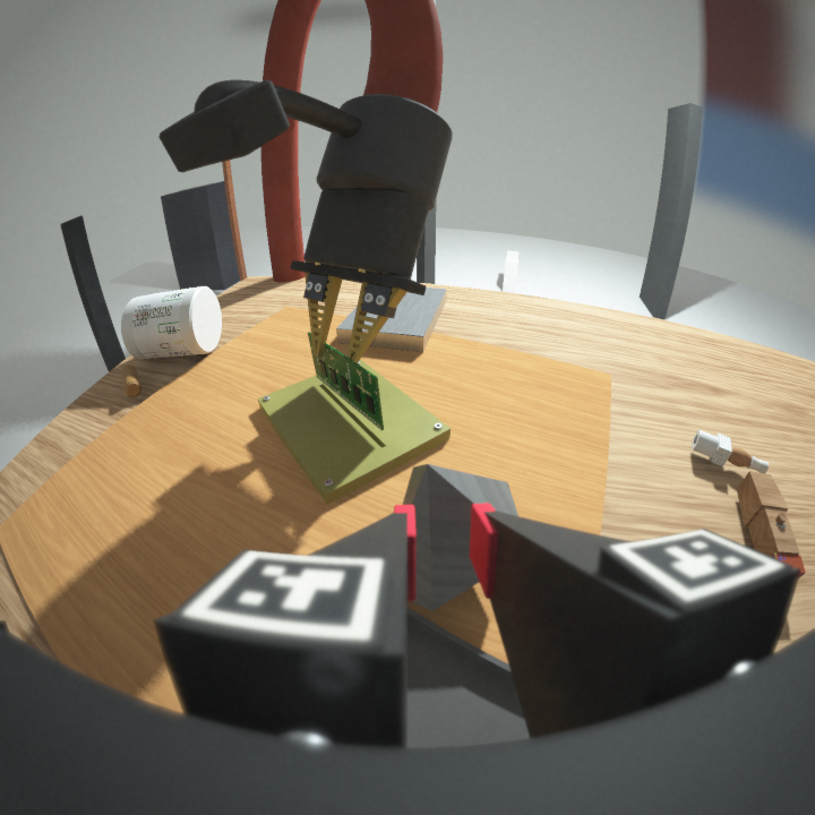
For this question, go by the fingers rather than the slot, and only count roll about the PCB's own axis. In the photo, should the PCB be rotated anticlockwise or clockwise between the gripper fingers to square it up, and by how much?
It should be rotated 18° anticlockwise between the fingers.
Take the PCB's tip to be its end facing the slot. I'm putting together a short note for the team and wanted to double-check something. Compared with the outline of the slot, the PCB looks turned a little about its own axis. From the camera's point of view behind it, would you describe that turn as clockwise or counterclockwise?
Counterclockwise
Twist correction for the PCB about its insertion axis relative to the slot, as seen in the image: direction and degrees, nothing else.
clockwise 2°
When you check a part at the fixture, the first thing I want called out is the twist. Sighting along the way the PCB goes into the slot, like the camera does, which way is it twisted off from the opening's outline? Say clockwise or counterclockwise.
counterclockwise
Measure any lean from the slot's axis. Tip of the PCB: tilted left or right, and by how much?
Right by 2°
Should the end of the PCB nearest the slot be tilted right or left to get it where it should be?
left
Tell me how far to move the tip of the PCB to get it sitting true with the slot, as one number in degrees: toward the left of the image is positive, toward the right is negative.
2°
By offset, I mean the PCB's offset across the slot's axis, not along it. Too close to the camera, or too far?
Too far.
